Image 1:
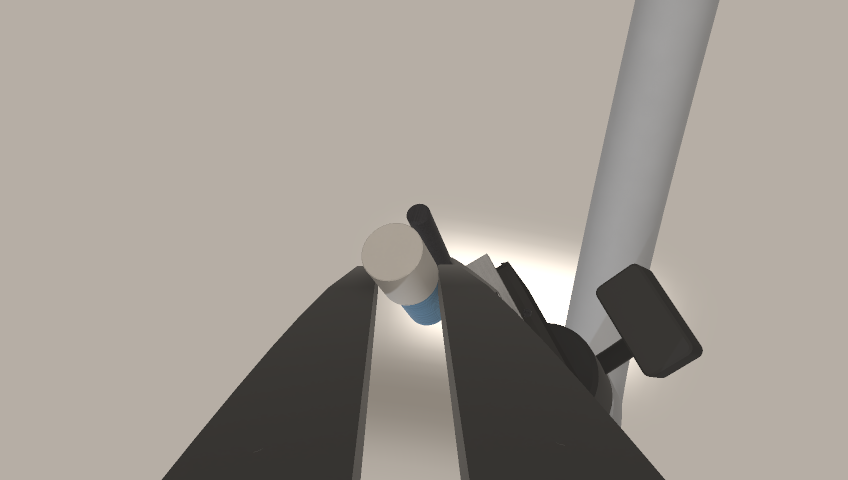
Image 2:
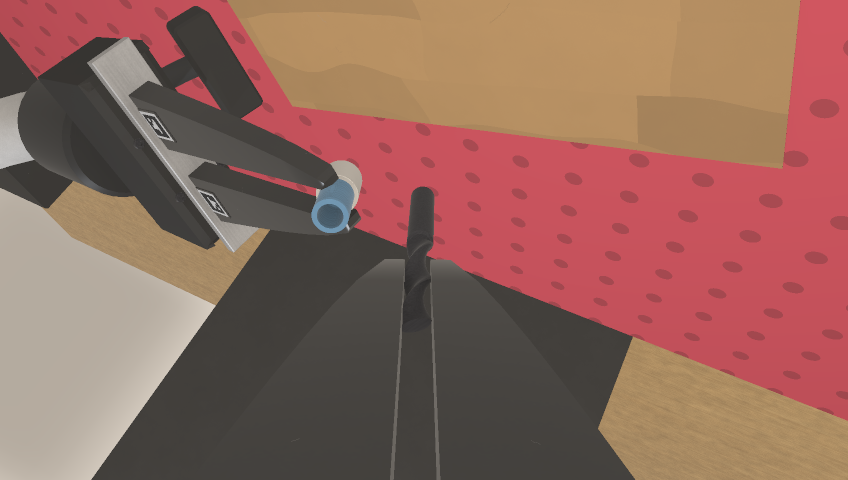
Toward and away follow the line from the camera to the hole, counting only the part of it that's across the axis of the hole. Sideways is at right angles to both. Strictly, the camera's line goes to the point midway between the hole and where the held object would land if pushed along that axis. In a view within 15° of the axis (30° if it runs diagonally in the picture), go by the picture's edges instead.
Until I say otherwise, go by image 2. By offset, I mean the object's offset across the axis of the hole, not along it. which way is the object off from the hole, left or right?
right
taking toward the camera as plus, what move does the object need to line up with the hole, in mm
-14.7 mm
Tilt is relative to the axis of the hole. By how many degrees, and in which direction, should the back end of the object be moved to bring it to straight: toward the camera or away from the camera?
2°, toward the camera
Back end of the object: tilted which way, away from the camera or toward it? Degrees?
Away from the camera, 2°
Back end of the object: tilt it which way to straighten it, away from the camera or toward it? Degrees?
Toward the camera, 2°
